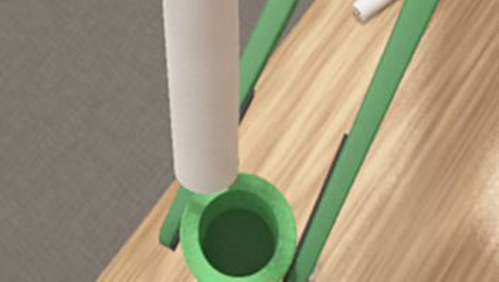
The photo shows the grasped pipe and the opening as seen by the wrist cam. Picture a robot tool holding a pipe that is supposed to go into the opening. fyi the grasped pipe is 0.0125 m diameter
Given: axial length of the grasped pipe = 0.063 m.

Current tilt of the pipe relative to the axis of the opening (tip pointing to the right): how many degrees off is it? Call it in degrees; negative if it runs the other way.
0

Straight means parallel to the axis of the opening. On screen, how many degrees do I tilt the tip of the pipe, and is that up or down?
29°, up

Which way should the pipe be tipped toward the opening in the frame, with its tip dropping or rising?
rising

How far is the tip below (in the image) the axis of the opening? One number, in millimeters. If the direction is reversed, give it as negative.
-11.5

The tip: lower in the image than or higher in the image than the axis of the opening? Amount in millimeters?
Higher, 11.5 mm
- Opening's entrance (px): [238, 232]
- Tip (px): [207, 166]
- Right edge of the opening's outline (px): [279, 232]
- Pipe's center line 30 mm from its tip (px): [202, 50]
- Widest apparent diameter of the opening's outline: 88 px
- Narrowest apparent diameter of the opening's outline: 81 px
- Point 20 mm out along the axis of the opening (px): [237, 217]
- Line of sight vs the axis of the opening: 7°

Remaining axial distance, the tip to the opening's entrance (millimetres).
Hard to tell from nearly end-on: about 0 to 15 mm. A side view would help.
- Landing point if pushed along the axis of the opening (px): [207, 169]
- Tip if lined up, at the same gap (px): [238, 230]
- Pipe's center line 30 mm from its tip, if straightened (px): [199, 129]
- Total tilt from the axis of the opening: 29°
